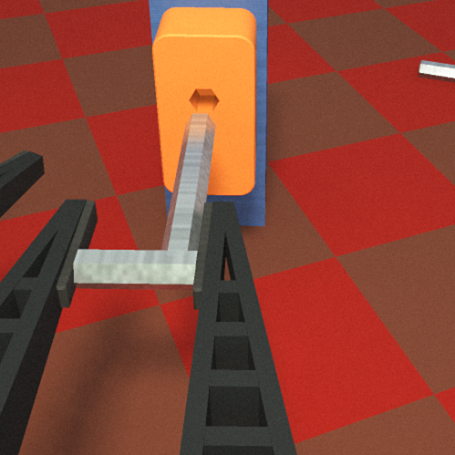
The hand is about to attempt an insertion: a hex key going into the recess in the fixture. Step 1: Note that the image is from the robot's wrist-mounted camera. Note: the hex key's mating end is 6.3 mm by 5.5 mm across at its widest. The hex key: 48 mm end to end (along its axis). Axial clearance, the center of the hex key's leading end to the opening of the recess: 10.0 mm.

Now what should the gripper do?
It's lined up and straight, so slide it straight in.
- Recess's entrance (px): (204, 100)
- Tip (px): (200, 123)
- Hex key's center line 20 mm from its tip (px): (192, 179)
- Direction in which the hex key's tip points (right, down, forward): [0.00, -0.56, 0.83]
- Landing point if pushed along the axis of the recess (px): (204, 100)
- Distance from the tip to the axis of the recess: 0.2 mm
